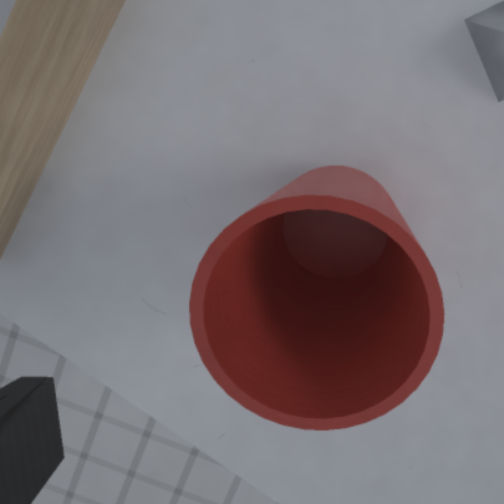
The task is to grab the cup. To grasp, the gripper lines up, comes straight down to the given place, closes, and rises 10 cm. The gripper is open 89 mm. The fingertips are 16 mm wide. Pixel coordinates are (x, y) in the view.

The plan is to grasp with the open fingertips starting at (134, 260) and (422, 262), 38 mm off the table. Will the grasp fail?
Yes
